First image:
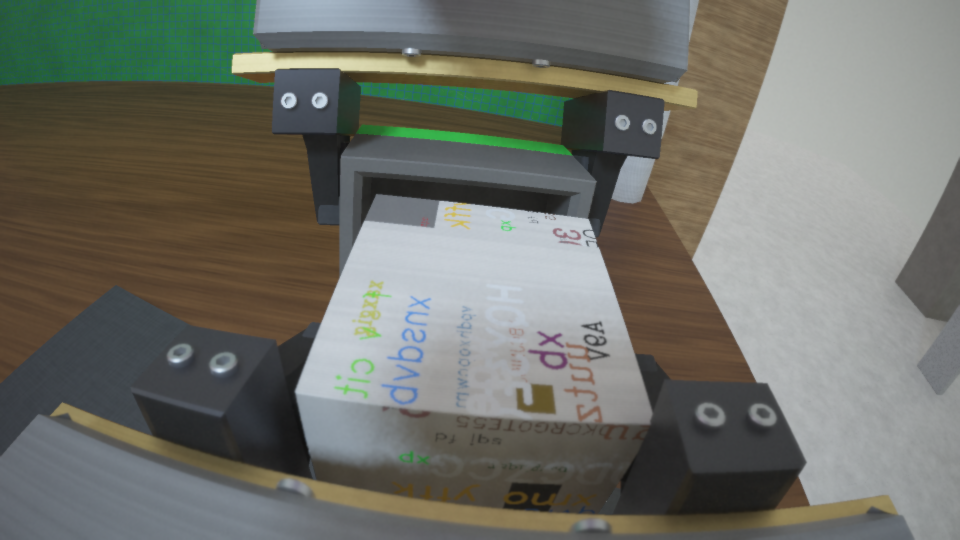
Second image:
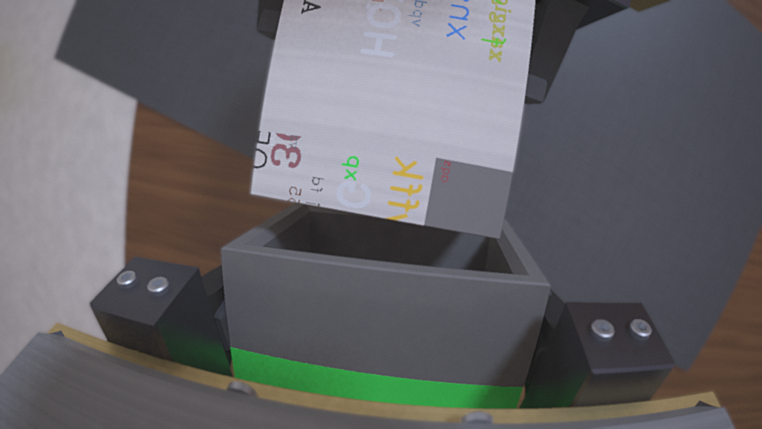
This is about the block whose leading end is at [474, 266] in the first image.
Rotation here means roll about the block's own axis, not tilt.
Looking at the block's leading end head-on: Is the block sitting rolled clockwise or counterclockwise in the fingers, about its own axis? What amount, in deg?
Counterclockwise, 5°
